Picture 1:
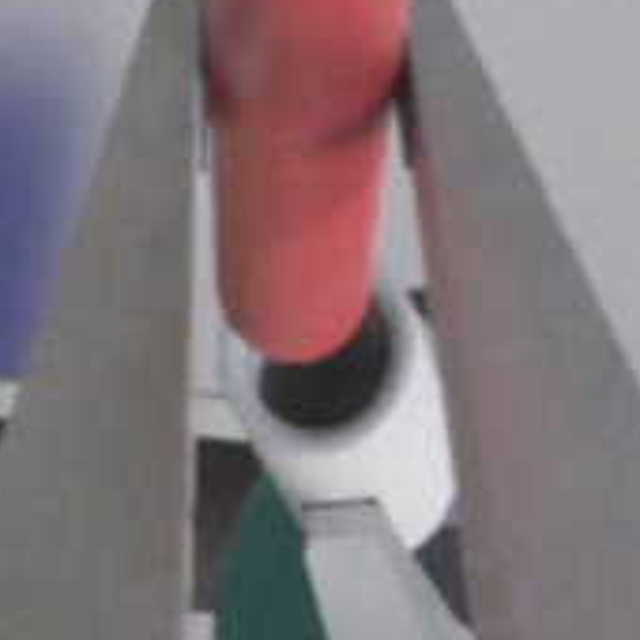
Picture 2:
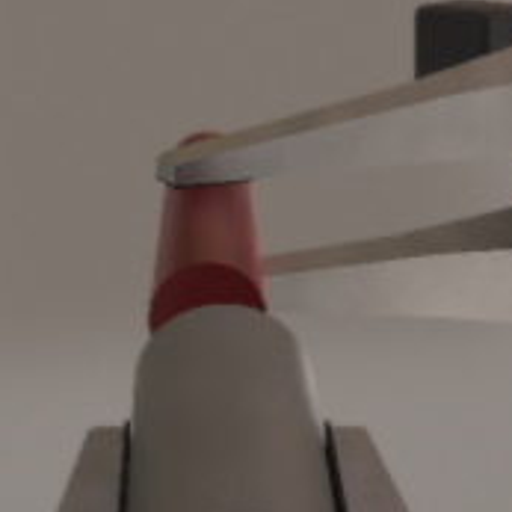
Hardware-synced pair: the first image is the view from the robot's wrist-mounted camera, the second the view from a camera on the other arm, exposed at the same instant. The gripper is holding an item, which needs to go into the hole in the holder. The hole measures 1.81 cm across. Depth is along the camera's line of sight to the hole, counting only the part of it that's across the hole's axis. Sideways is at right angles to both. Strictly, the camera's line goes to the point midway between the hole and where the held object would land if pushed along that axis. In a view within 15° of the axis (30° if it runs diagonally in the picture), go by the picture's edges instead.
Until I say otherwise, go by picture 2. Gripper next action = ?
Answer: Swing the item's rear end 11° toward the camera, pivoting on its tip. Move the item 2 mm right. Then push it straight in.
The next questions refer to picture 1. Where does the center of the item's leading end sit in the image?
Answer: [292, 276]
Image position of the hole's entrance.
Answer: [316, 342]
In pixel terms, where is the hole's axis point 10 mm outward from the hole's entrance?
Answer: [301, 311]
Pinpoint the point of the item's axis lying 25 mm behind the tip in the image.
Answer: [296, 184]
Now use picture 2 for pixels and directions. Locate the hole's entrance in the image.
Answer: [222, 381]
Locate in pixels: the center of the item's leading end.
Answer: [207, 320]
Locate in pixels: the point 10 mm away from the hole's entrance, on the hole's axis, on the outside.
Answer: [220, 340]
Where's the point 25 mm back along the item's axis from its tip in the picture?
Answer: [207, 267]
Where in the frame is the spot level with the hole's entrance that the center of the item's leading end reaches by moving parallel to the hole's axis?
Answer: [209, 381]
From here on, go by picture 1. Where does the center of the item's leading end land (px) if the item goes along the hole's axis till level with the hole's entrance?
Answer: [315, 326]
